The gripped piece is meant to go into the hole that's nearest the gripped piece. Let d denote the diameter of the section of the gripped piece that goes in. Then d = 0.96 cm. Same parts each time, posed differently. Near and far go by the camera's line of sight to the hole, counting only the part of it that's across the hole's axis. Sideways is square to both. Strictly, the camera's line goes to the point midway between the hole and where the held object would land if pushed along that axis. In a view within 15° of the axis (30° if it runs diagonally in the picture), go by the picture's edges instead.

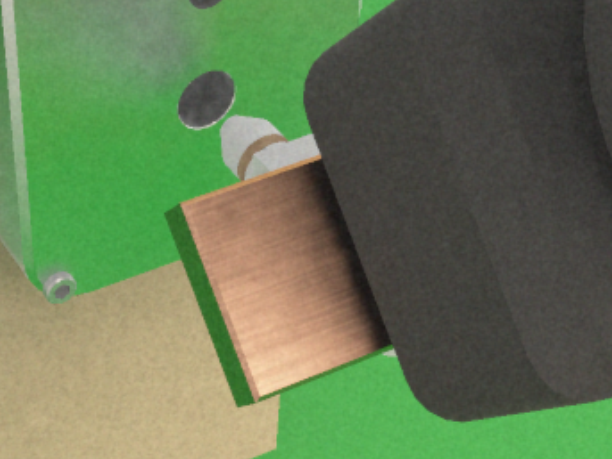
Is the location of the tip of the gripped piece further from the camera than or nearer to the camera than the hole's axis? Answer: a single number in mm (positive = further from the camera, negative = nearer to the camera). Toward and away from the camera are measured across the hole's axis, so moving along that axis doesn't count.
-0.4
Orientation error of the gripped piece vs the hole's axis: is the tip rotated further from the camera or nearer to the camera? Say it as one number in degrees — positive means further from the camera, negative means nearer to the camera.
0
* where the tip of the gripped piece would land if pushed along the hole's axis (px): (205, 99)

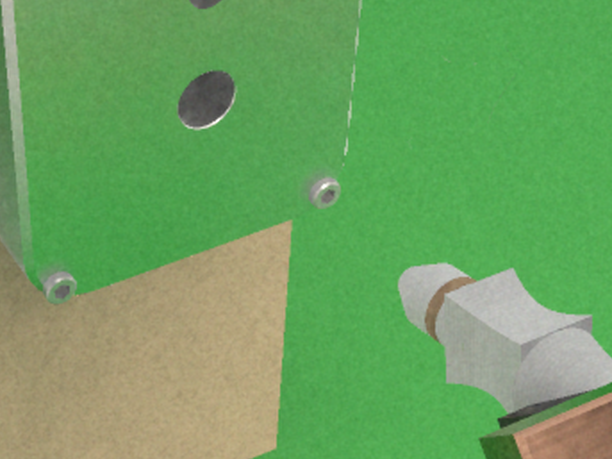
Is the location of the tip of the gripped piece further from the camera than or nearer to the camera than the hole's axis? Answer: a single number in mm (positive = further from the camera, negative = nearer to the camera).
-2.5
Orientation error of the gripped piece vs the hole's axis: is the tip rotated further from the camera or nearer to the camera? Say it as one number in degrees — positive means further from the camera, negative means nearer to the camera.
+11
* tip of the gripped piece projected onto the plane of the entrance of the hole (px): (212, 79)
